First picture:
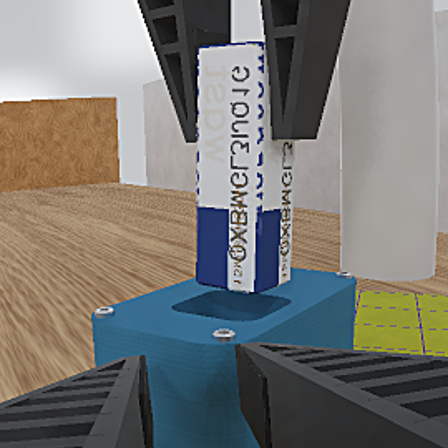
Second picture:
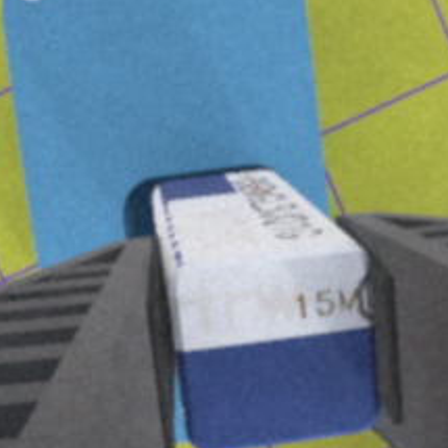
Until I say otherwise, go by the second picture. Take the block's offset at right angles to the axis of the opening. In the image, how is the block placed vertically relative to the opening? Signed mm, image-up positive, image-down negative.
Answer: +3 mm
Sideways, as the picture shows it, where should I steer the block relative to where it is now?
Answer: Further left
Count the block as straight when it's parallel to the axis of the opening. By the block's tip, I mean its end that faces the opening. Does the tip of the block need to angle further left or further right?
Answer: Further right
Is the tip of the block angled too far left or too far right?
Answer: Too far left
